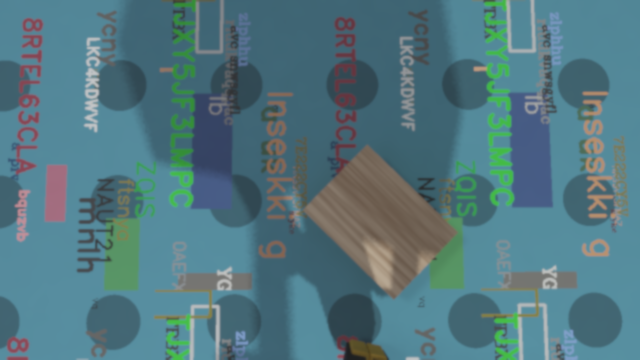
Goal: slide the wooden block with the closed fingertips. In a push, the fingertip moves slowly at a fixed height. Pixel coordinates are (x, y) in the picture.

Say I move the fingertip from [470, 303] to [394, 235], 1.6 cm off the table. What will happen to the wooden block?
It slides along with almost no turn.
